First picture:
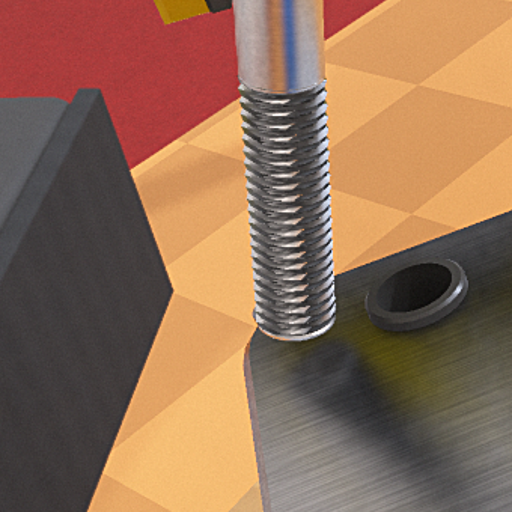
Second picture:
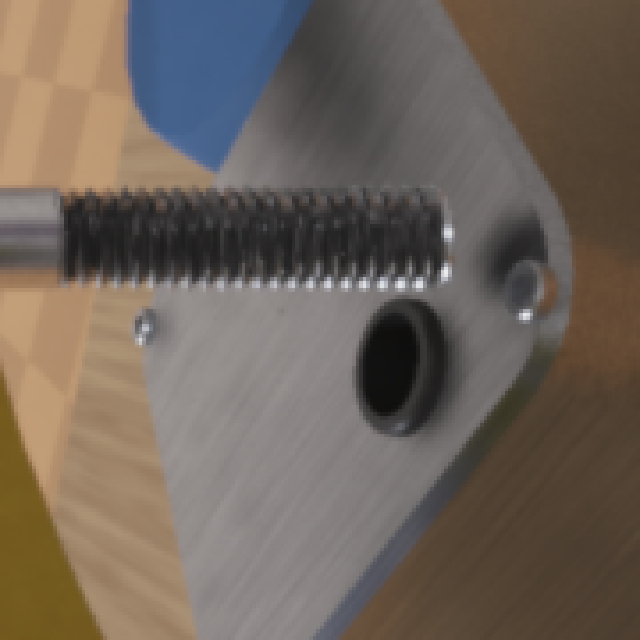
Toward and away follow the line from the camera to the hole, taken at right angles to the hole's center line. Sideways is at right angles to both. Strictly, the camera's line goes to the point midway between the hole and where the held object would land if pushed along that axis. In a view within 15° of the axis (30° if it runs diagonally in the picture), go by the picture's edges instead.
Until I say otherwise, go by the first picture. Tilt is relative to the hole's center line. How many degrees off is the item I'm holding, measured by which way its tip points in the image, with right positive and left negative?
-18°
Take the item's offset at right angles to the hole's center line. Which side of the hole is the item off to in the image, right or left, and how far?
Left, 15 mm
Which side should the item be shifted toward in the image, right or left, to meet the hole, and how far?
Right, 15 mm
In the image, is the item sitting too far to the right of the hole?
No
